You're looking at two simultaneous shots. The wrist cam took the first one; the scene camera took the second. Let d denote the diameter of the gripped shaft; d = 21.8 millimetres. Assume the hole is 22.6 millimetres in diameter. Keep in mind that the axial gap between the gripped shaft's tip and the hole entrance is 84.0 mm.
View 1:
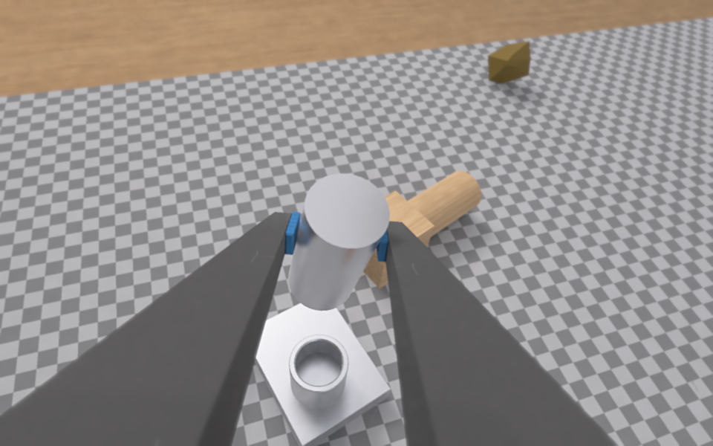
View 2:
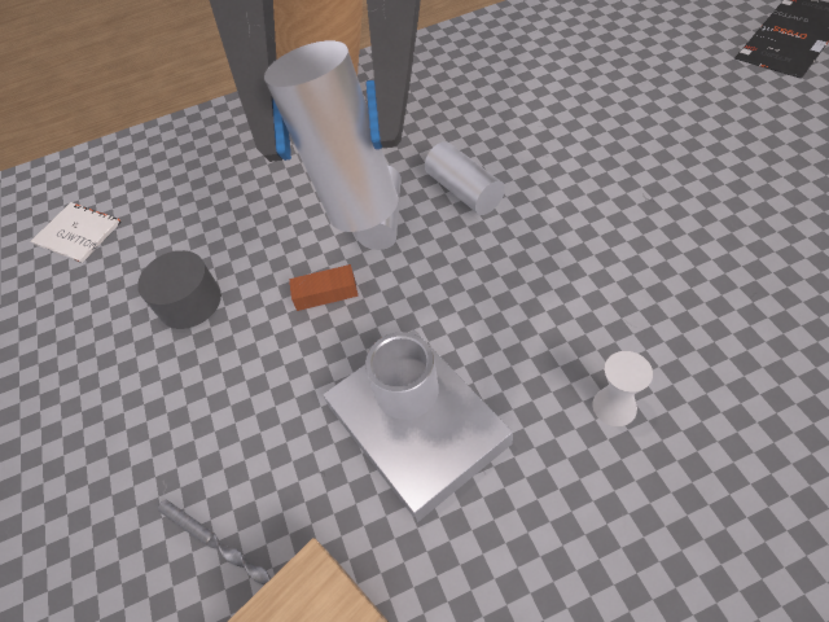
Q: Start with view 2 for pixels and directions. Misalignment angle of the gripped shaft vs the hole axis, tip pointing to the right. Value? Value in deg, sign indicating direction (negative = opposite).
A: 6

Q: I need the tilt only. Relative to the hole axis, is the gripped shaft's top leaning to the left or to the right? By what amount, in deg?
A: left, 6°

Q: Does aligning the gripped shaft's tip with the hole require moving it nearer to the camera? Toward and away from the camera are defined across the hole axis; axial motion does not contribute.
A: yes

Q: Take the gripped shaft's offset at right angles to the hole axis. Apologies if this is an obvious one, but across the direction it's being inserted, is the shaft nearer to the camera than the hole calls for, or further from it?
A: further

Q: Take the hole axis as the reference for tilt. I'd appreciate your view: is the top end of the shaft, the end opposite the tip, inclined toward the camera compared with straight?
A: No

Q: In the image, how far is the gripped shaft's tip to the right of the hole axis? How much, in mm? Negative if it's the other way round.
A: 1.1

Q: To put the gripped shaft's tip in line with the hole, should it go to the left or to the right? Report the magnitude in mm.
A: left, 1.1 mm
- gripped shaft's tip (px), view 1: [321, 279]
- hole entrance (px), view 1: [318, 361]
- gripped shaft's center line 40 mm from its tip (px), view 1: [343, 220]
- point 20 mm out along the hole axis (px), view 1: [319, 344]
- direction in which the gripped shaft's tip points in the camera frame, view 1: [-0.21, 0.49, 0.85]
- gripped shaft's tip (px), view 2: [363, 207]
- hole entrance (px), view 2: [399, 360]
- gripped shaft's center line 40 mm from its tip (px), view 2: [314, 84]
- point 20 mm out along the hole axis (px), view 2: [392, 335]
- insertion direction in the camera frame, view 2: [0.11, 0.56, 0.82]
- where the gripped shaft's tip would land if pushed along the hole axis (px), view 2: [399, 349]
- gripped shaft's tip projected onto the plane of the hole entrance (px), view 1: [317, 372]

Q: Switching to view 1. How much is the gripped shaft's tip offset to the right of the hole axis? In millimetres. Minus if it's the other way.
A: -0.4
